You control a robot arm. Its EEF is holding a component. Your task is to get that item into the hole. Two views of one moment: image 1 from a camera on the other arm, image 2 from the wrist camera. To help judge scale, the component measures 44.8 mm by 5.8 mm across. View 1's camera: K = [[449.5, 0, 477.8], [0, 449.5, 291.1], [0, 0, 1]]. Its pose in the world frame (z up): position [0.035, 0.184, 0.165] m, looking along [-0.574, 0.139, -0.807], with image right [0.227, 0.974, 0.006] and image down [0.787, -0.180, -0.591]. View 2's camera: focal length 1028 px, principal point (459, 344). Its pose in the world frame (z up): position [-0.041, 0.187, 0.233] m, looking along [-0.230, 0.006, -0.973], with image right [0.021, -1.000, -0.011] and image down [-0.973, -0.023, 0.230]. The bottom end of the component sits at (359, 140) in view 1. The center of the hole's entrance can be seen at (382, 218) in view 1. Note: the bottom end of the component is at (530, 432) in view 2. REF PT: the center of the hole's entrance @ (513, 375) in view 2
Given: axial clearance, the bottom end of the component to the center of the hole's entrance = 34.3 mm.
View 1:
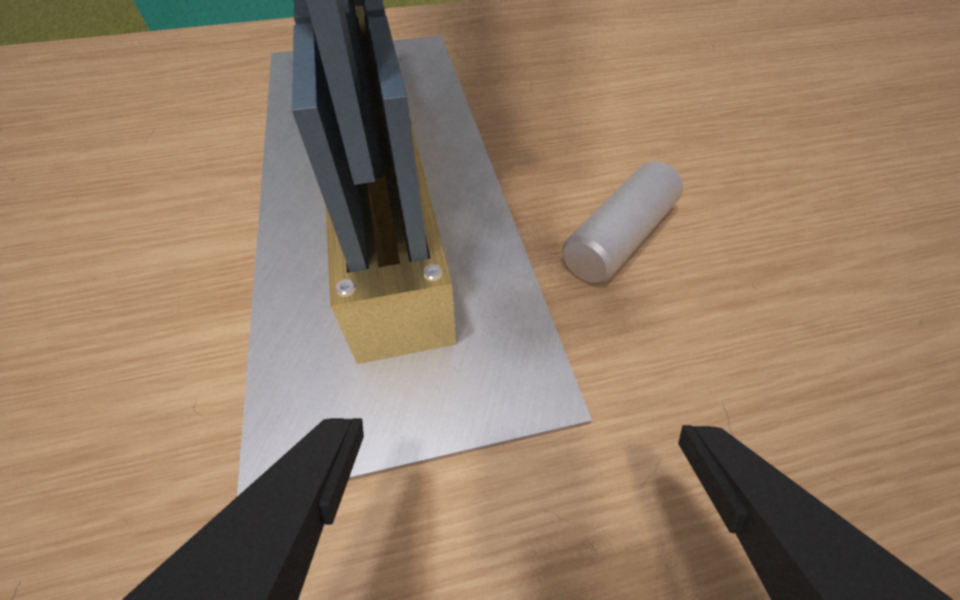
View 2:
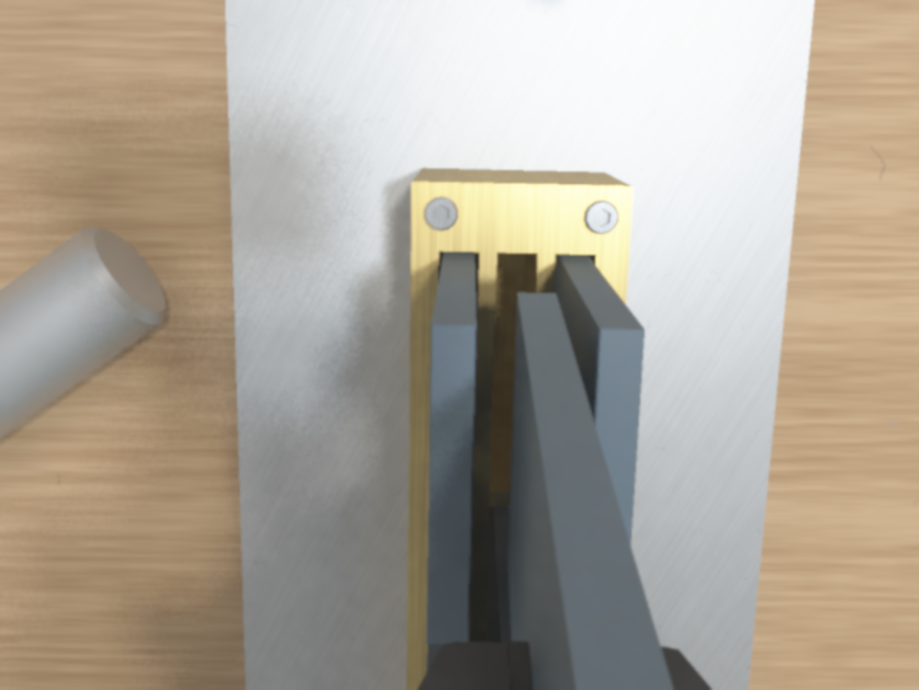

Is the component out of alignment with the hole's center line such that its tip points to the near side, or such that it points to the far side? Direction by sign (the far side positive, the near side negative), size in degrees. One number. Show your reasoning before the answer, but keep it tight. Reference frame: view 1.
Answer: Tip at (359, 140)
30 mm back along its center line: (336, 37)
If it were straight, that would be at (335, 40)
The difference has a component of 3.3 px to the far side
At about 1.8 px/mm, that's 3.3 / 1.8 = 1.8 mm
Its rear end leans asin(1.8 / 30) = 3° that way, so its tip points to the near side
=> -3

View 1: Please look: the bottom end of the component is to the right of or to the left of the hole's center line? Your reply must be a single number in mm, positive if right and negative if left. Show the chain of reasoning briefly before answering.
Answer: Tip at (359, 140), hole at (382, 218)
Gap along the axis ≈ 34.3 mm
Pushed straight in, it lands at (378, 219)
Its miss has a component of 3.7 px left
Scale that way ≈ 2.71 px/mm
Offset = 3.7 / 2.71 = 1.4 mm
=> -1.4
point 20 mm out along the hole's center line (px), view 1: (372, 176)
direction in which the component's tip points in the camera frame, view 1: [0.00, 0.64, 0.77]
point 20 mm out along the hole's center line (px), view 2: (517, 406)
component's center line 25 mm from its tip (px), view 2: (539, 501)
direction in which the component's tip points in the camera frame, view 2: [0.02, -0.29, 0.96]
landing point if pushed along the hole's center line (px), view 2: (520, 375)
